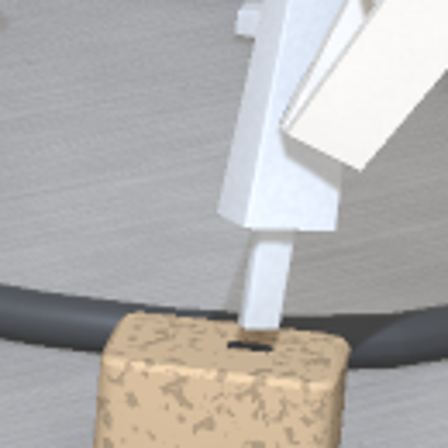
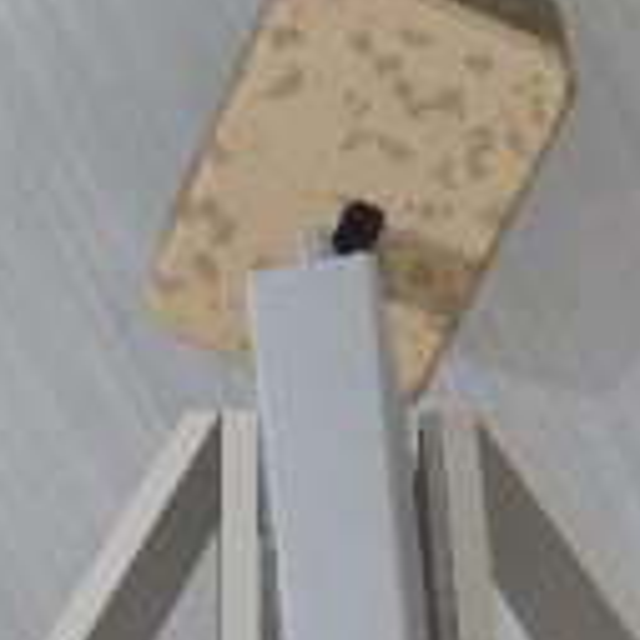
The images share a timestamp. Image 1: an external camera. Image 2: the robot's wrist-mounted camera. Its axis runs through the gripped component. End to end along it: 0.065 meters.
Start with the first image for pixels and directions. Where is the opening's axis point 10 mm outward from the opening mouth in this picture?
[259, 249]
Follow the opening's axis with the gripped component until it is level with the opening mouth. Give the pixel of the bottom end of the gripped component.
[256, 352]
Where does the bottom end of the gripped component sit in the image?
[258, 326]
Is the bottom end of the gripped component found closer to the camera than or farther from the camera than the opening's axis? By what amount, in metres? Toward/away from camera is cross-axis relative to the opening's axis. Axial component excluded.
0.002 m closer
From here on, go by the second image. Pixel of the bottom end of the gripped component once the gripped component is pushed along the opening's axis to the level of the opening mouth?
[320, 242]
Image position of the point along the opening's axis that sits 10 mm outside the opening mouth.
[349, 309]
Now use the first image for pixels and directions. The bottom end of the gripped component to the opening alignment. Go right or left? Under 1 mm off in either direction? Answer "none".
none
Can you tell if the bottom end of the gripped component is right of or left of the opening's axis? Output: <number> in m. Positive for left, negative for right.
-0.001
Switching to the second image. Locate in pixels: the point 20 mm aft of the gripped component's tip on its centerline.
[339, 454]
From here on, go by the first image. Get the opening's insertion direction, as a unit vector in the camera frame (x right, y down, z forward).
[-0.03, 0.93, 0.38]
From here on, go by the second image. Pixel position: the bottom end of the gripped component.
[319, 259]
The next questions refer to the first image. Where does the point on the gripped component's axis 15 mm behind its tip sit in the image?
[283, 176]
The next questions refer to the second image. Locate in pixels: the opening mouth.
[353, 241]
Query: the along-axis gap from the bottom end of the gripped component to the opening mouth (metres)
0.003
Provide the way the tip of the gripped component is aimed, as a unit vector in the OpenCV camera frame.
[0.02, -0.50, 0.87]
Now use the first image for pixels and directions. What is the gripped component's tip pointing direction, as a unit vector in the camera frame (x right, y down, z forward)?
[-0.12, 0.95, 0.29]
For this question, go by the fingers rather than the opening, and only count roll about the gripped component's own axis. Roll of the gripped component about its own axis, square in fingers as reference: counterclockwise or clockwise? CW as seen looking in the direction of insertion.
Counterclockwise
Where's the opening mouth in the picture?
[250, 346]
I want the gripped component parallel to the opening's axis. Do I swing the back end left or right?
Left
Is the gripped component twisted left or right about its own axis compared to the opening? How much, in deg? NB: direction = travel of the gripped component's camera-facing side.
35° right
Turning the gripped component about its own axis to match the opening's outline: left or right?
Left
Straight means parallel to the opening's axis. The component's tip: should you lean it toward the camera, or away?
away
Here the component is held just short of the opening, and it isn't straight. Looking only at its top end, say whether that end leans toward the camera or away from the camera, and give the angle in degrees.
Away from the camera, 6°
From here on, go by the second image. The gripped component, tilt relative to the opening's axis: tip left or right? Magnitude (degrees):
5° left
